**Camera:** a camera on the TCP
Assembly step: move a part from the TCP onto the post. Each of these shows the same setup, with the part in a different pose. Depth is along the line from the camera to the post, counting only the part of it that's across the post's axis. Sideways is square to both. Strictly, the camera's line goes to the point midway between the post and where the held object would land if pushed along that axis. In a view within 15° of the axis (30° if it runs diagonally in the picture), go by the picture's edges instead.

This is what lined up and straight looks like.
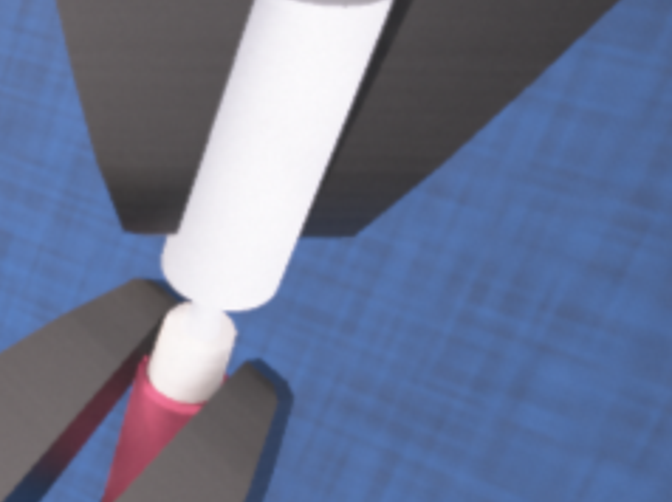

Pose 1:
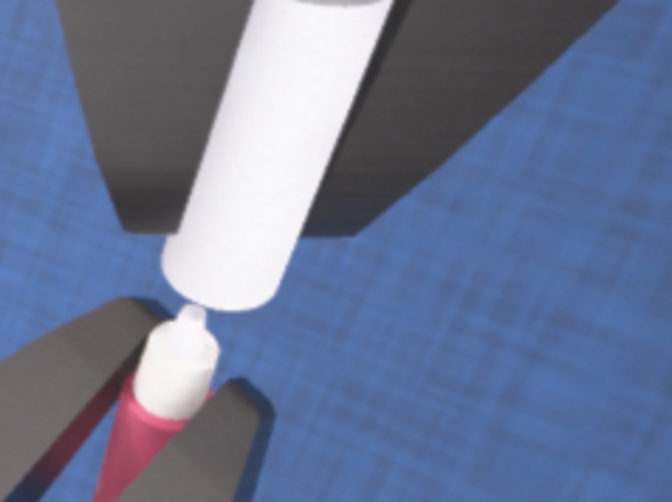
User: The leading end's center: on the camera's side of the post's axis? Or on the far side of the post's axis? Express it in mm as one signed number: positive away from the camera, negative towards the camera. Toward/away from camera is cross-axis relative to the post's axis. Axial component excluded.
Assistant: 1.1

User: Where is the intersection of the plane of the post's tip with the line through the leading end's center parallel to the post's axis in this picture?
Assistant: [206, 308]

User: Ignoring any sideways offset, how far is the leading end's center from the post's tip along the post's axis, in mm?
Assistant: 5.9 mm

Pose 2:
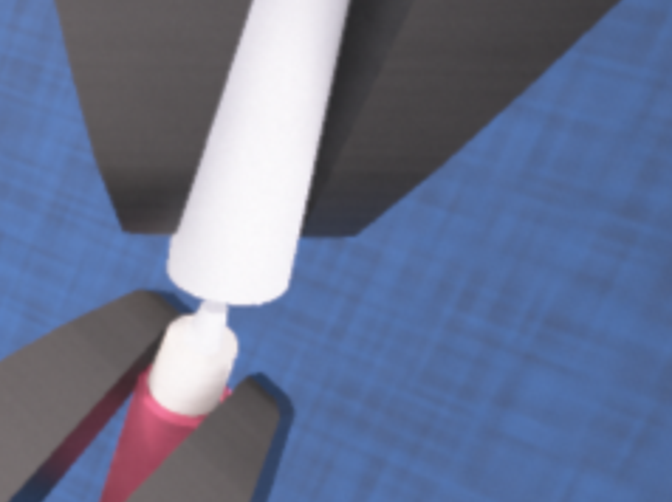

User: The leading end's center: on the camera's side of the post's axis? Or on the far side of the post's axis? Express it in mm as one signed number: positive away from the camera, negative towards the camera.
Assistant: 0.0

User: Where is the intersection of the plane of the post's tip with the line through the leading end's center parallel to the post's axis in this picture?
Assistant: [215, 306]

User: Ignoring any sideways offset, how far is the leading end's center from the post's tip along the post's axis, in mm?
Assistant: 4.6 mm

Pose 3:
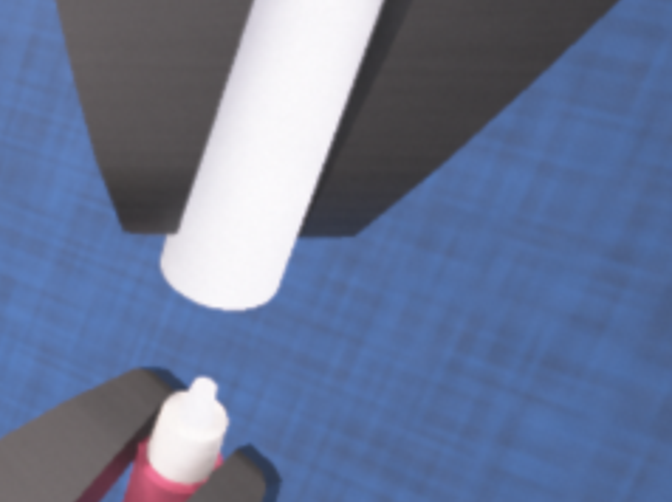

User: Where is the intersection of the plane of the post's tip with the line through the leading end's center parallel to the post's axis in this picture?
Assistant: [183, 382]

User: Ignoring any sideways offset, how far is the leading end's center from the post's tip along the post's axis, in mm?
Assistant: 18.2 mm

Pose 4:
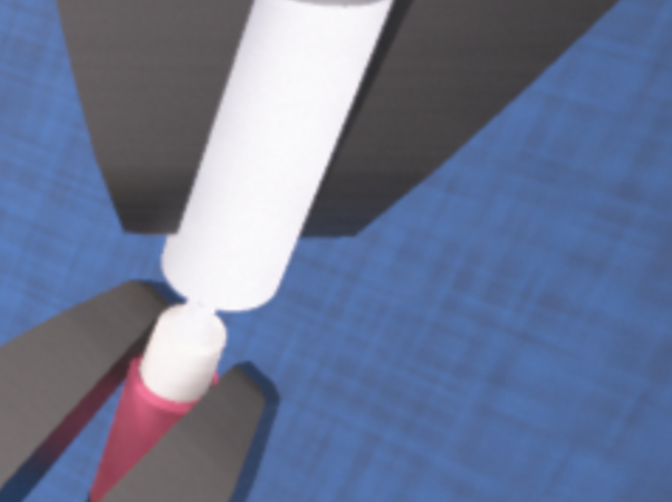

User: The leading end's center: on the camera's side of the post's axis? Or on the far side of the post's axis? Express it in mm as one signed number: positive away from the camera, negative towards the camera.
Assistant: -1.5

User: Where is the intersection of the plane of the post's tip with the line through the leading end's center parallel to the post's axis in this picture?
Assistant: [204, 307]

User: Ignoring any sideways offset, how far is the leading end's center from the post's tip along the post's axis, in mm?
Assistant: 6.0 mm

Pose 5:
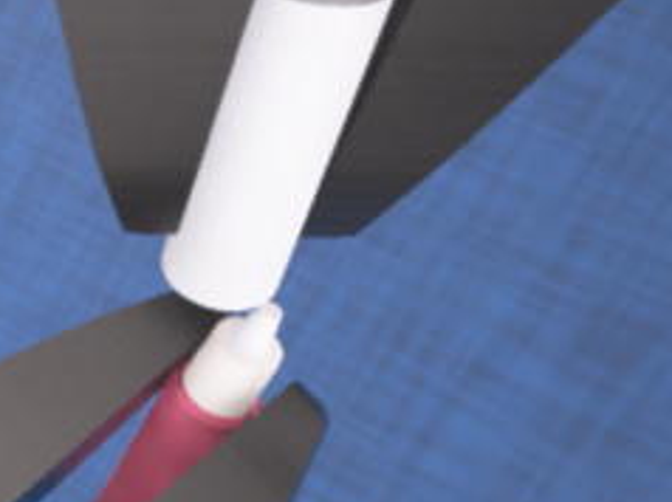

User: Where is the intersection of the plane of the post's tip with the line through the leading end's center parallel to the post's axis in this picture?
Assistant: [207, 290]

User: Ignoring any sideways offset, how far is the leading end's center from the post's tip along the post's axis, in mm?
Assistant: 3.0 mm

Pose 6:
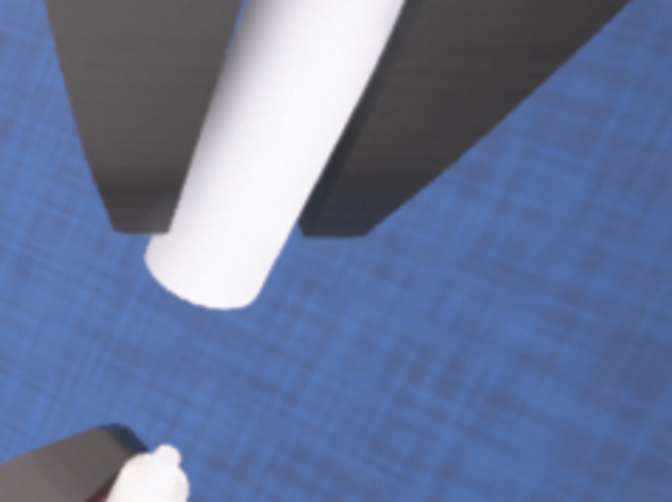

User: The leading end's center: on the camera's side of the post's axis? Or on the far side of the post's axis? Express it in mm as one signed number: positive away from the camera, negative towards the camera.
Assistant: 9.4

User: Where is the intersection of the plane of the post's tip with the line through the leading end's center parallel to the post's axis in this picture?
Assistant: [154, 383]

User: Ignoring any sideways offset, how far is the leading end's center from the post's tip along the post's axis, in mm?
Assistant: 19.0 mm

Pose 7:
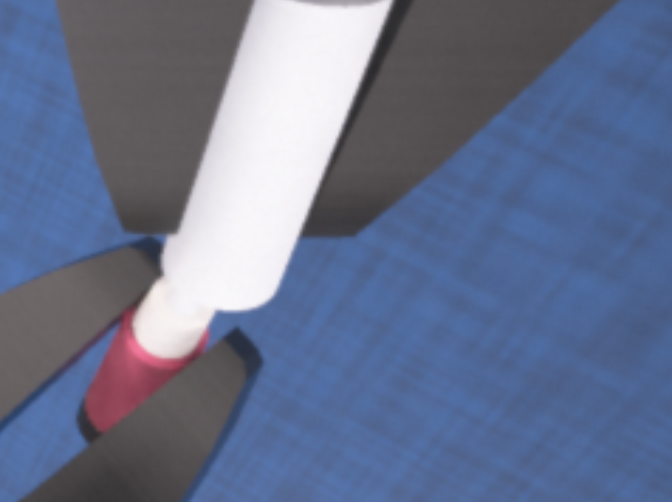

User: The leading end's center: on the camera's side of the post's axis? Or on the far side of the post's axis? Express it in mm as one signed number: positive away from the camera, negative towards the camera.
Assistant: -2.3

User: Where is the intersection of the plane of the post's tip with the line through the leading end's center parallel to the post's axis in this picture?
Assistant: [199, 301]

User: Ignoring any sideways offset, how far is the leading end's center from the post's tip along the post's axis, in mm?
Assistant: 7.7 mm
